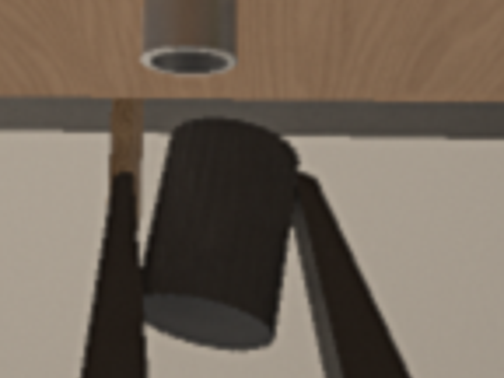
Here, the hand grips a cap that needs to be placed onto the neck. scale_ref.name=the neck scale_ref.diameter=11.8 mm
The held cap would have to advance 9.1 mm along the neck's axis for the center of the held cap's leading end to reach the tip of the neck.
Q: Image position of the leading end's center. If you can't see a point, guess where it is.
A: (233, 150)
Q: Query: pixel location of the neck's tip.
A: (189, 62)
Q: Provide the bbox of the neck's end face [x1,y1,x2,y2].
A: [141, 48, 237, 76]
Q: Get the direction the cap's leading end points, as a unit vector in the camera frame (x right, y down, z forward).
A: [0.25, -0.79, 0.55]
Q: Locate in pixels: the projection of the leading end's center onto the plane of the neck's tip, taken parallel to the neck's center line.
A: (233, 80)
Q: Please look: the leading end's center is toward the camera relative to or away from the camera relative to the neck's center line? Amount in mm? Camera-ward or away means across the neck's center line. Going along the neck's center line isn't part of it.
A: 7.5 mm away
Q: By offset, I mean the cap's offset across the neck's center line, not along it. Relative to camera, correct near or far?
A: Near
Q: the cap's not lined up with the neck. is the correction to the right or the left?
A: to the left
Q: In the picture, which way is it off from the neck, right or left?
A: right
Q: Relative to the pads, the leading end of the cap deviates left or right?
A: right
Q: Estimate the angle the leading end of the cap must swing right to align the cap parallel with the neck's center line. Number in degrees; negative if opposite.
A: -9.5
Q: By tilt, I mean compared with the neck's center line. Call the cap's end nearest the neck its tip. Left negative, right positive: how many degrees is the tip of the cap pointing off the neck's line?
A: 9.5°
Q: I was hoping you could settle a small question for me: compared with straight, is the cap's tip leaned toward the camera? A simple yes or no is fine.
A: No
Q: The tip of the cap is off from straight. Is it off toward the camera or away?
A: away
